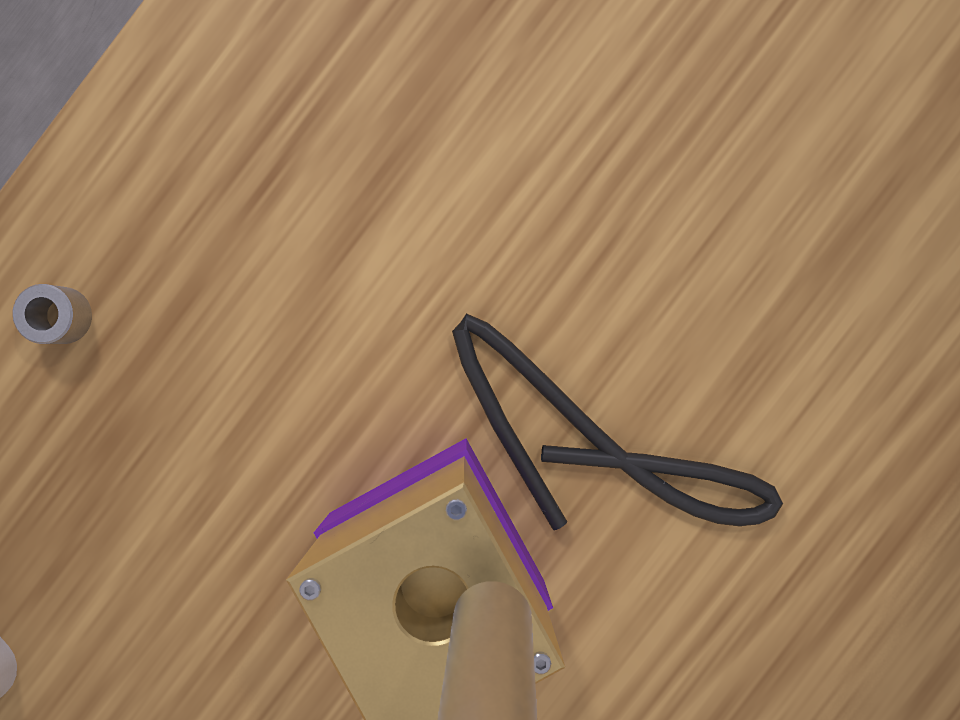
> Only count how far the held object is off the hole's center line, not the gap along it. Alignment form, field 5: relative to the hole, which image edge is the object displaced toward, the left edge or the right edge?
Right edge

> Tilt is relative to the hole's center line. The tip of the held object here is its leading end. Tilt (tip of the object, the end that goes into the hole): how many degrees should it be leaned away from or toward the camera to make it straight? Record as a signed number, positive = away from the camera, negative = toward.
9°

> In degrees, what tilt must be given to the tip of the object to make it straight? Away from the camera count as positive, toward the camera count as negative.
+9°

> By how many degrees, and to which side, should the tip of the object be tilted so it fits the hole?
4° to the left

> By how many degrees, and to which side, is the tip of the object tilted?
4° to the right

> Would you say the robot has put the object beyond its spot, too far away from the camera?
No

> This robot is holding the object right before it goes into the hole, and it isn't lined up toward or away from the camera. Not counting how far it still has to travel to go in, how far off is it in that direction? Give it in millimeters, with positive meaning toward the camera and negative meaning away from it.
+3.6 mm
